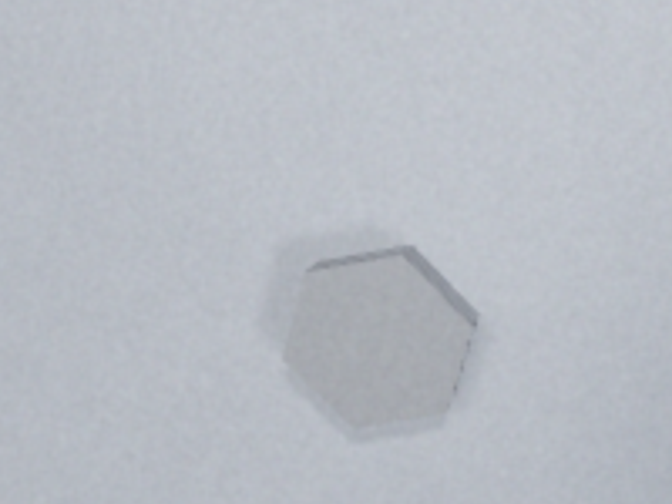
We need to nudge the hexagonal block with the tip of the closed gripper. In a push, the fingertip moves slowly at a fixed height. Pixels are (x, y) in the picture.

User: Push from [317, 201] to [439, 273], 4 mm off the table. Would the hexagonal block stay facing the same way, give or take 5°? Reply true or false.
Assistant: false
